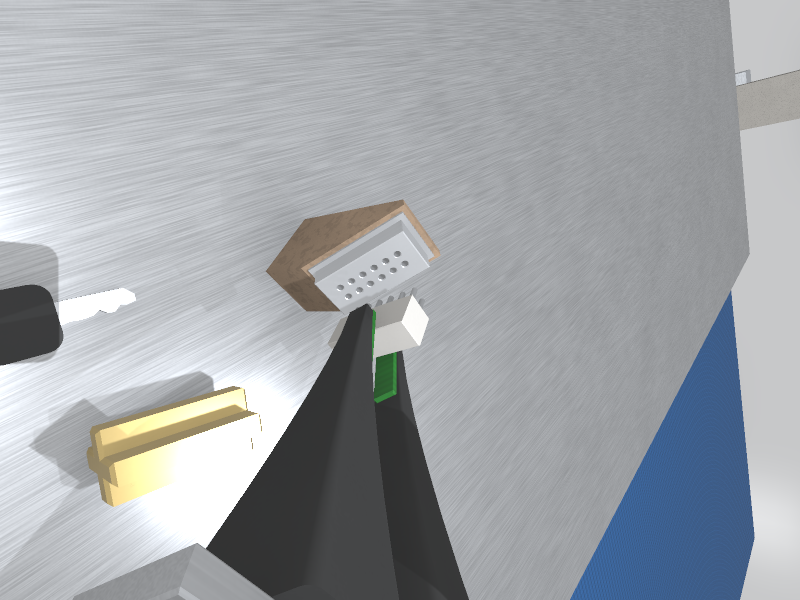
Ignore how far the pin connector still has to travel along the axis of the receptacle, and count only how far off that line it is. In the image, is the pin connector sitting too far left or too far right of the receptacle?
Right
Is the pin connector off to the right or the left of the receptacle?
It's off to the right.
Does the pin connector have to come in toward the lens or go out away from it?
in
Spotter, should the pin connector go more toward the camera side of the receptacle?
Yes
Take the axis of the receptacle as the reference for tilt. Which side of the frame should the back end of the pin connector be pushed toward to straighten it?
Right
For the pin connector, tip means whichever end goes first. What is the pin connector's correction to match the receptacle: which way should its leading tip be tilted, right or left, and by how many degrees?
Left, 19.9 degrees
